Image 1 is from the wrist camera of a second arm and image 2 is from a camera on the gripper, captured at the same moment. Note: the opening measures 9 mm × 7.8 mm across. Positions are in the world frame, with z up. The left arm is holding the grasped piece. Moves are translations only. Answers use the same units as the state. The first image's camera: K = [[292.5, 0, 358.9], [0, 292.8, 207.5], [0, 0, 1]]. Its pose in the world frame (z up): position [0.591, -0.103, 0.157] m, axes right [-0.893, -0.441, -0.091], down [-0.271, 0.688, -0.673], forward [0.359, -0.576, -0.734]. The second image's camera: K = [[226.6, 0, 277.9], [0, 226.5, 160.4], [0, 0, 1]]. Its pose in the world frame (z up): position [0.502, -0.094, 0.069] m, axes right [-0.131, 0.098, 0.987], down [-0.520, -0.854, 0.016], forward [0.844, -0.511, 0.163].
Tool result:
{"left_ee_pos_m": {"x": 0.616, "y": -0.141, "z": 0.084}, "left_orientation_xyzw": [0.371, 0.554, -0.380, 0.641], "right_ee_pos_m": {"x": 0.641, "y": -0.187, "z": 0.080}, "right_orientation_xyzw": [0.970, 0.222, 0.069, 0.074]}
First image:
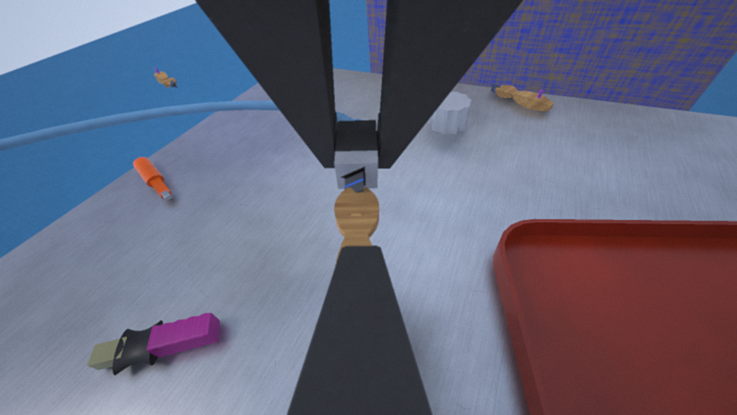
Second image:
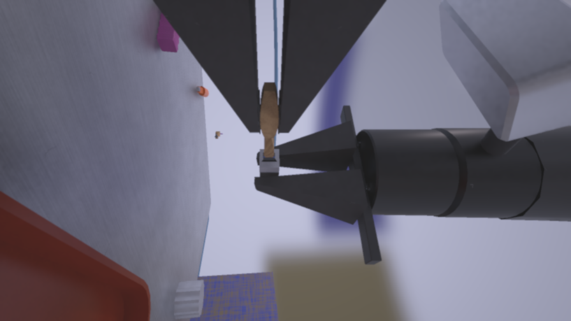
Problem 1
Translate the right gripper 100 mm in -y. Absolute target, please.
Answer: {"x": 0.641, "y": -0.287, "z": 0.080}
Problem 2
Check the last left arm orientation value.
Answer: [0.371, 0.554, -0.380, 0.641]
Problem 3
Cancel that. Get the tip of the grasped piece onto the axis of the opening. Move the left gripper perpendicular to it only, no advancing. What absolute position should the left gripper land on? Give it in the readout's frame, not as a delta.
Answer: {"x": 0.616, "y": -0.141, "z": 0.084}
